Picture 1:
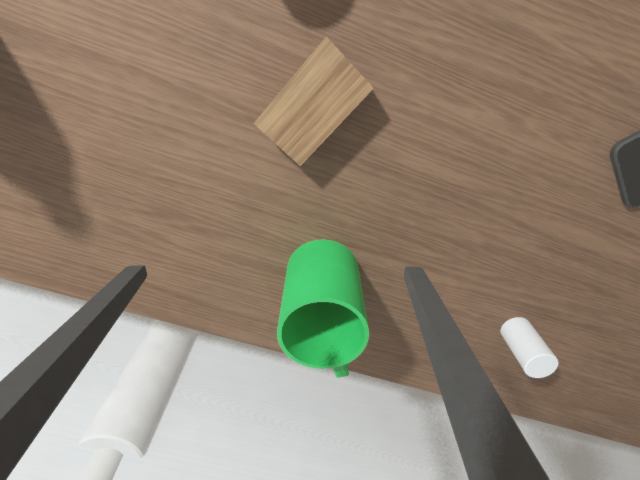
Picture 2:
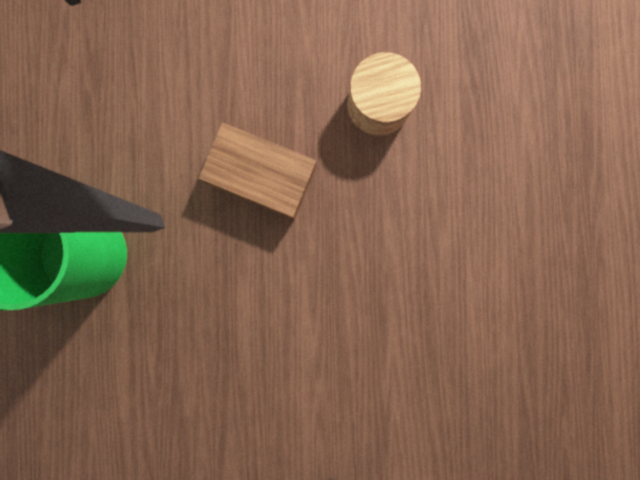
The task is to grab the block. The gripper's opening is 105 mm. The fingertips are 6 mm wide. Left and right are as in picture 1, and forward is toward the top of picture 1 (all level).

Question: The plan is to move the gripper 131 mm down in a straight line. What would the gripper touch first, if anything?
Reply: Nothing
